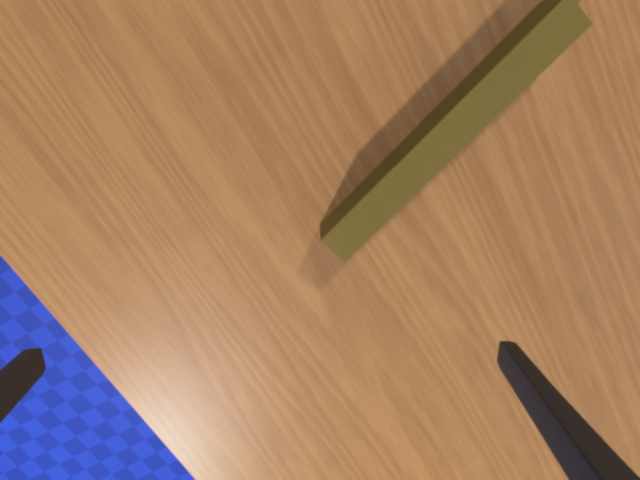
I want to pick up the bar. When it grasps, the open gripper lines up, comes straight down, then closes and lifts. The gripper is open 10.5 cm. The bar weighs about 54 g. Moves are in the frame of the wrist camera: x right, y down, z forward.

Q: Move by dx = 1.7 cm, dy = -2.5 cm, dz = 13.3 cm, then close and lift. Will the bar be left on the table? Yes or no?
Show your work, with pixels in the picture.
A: Open fingertips: [230, 243] and [434, 241]
Their height above the table: 0.8 cm
Way in: clear.
The fingers overlap it by 1.7 cm from their tips.
They only catch its edge, so the first finger pushes it aside.
Answer: Yes

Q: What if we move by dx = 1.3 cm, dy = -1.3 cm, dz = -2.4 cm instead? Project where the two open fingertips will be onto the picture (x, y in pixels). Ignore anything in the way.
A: [37, 319] and [620, 311]

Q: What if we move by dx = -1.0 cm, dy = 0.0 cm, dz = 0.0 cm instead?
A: [0, 357] and [452, 350]
